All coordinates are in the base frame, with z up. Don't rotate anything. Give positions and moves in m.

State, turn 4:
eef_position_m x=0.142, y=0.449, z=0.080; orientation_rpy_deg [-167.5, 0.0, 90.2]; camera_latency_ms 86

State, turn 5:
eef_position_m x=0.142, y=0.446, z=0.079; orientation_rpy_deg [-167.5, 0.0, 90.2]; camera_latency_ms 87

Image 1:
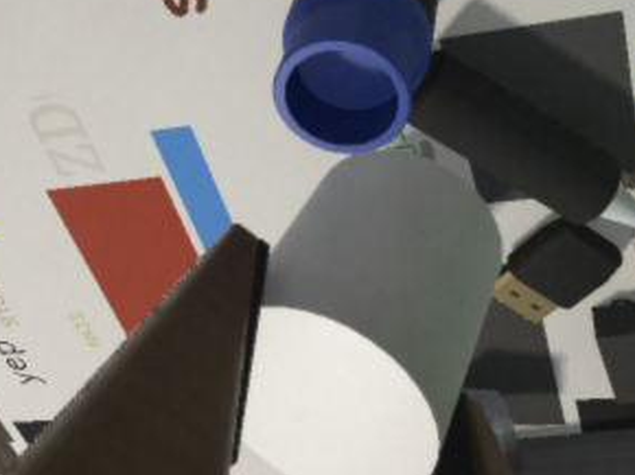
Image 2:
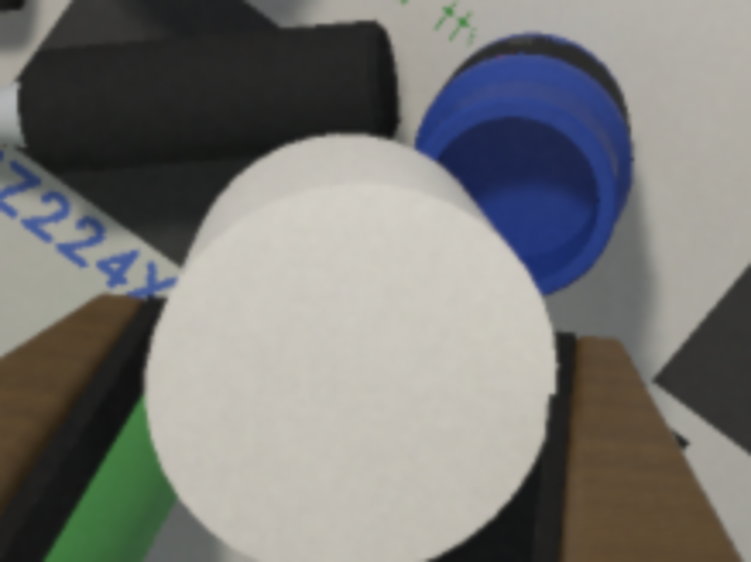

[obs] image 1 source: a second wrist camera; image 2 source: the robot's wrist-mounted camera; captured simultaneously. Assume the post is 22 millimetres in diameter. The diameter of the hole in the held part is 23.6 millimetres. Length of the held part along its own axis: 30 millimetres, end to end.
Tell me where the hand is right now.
x=0.142, y=0.446, z=0.079

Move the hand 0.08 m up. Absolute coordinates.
x=0.142, y=0.446, z=0.159
